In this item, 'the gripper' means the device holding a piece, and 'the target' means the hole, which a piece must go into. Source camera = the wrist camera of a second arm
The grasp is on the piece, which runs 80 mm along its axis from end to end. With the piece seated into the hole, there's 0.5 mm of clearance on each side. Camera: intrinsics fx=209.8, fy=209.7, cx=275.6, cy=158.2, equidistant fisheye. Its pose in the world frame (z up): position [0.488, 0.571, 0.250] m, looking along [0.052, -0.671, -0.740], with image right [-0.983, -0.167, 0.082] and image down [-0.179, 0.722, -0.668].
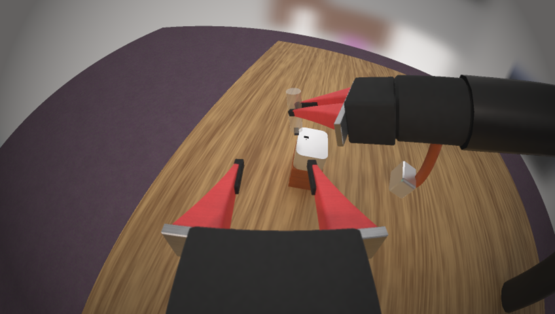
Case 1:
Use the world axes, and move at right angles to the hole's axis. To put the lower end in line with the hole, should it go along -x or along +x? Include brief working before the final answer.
Move right ≈ 13.9 mm, along [-1.00, 0.06, 0.00]
Move farther from the camera ≈ 4.1 mm, along [-0.06, -1.00, 0.00]
x: 13.9 × -1.0 + 4.1 × -0.06 = -14.1 mm
=> -x
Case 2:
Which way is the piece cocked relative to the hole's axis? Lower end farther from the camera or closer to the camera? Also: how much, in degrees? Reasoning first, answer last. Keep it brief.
If it were straight, the piece would be seen about 50° from end-on
It's seen about 35° from end-on
Its tail end leans 50 - 35 = 15° closer to the camera, so its lower end points farther from the camera
=> Farther, 15°
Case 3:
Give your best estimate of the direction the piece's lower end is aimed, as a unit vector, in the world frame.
[-0.16, -0.26, -0.95]
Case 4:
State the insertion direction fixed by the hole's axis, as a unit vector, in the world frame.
[0.00, 0.00, -1.00]
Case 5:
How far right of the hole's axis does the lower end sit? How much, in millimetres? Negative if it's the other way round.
-13.9
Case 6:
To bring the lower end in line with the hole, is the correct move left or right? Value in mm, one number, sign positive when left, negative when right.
-13.9
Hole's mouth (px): (306, 137)
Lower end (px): (296, 134)
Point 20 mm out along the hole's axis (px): (309, 126)
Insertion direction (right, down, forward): [-0.08, 0.67, 0.74]
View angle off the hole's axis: 50°
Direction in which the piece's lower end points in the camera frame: [0.12, 0.47, 0.87]
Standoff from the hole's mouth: 4.8 mm
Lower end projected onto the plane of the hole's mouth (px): (296, 136)
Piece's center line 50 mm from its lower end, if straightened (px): (302, 103)
